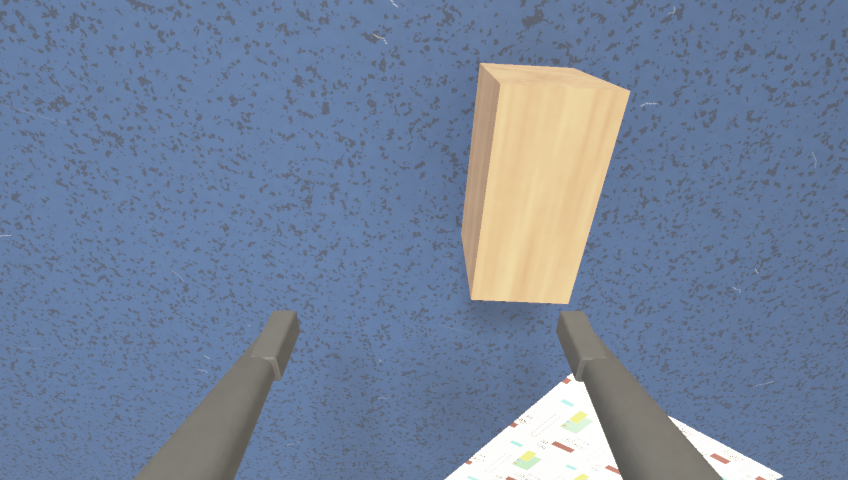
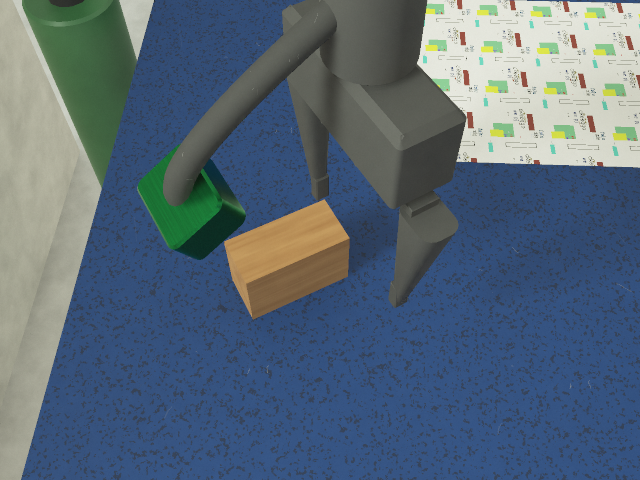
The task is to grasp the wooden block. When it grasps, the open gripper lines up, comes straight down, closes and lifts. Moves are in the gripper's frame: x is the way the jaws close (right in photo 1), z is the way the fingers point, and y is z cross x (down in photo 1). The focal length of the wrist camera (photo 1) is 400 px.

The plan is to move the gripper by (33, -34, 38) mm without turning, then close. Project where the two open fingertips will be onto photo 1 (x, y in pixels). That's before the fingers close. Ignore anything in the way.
(397, 185) and (630, 185)

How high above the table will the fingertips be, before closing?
33 mm

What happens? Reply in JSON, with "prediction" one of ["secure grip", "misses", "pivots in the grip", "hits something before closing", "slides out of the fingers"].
{"prediction": "secure grip"}
